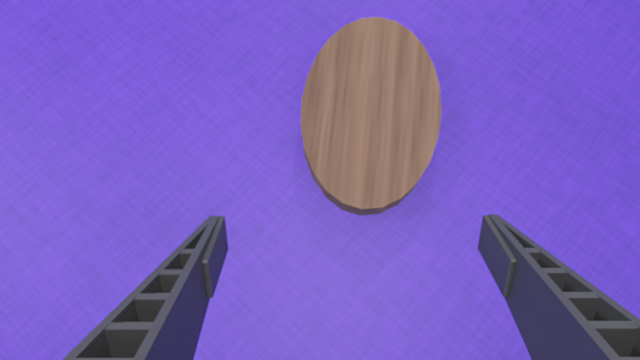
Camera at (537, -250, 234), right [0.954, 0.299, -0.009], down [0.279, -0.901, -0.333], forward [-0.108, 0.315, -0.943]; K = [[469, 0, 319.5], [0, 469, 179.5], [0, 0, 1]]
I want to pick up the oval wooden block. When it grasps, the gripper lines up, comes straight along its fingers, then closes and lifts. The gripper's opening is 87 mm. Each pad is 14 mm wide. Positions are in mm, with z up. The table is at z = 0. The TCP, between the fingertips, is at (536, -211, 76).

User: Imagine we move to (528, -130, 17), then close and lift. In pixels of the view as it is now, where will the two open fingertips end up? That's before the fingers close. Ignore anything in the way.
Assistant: (291, 107) and (458, 106)

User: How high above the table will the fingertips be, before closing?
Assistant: 17 mm

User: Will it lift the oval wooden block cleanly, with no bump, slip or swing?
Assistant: No.

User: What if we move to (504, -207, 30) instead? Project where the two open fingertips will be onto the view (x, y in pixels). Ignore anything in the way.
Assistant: (183, 226) and (378, 225)

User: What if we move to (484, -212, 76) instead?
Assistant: (91, 191) and (335, 190)

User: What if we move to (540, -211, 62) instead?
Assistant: (244, 243) and (479, 242)

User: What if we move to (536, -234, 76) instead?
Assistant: (201, 297) and (466, 296)

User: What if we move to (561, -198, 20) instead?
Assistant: (312, 249) and (502, 248)

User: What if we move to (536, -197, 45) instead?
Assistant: (253, 216) and (463, 216)

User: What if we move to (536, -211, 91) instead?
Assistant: (217, 221) and (494, 220)

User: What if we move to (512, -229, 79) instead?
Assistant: (140, 260) and (402, 259)
